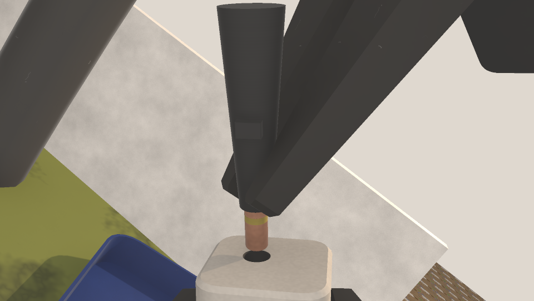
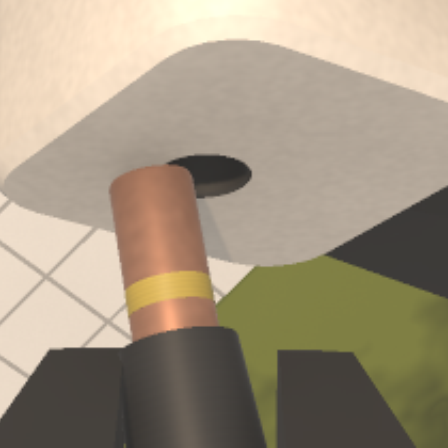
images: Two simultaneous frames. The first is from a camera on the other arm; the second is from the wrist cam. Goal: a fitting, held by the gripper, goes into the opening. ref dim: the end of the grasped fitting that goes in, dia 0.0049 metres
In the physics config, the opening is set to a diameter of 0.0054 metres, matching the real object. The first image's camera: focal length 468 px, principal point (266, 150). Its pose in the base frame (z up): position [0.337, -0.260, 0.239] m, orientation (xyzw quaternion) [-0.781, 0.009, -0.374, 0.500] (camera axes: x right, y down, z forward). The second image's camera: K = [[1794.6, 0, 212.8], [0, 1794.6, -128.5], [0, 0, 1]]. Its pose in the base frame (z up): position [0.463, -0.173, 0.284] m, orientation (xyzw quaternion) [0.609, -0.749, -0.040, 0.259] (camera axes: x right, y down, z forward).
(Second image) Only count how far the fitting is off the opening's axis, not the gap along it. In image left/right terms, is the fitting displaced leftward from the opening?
Yes
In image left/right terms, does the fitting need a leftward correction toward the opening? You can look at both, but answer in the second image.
No
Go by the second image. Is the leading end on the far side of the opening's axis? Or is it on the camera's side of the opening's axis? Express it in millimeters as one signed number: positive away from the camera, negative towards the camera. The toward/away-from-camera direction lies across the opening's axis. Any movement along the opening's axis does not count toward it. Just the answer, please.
-1.6
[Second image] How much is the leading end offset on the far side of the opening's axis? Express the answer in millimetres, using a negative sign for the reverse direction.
-1.6
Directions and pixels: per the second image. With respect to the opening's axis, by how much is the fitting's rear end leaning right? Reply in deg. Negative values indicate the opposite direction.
7.5
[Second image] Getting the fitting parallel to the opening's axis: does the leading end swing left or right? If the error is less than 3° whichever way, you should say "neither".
Right
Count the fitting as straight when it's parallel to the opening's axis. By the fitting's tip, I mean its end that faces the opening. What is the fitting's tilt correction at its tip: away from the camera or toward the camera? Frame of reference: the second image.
The tip needs 5.2° away from the camera.
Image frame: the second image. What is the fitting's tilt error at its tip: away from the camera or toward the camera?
The tip is off by 5.2° toward the camera.
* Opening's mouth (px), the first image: (256, 255)
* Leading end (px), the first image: (256, 245)
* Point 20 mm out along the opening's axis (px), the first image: (256, 162)
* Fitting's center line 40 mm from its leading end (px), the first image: (252, 57)
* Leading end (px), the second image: (150, 180)
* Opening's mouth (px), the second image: (202, 176)
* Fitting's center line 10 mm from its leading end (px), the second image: (178, 350)
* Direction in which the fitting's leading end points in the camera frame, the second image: [-0.17, -0.85, 0.49]
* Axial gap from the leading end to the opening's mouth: 0.9 mm
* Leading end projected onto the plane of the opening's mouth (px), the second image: (149, 167)
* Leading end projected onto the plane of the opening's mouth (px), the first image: (256, 248)
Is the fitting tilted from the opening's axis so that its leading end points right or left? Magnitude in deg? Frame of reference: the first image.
Right, 1.3°
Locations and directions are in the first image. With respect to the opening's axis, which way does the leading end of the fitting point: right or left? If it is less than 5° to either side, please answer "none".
none
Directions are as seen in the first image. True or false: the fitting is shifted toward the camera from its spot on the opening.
False
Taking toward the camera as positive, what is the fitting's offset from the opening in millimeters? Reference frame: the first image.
-3.5 mm
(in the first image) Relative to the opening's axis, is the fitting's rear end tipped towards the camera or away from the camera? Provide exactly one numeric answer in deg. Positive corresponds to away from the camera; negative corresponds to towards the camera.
-9.0
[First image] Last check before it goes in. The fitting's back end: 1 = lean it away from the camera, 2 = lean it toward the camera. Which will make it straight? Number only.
1
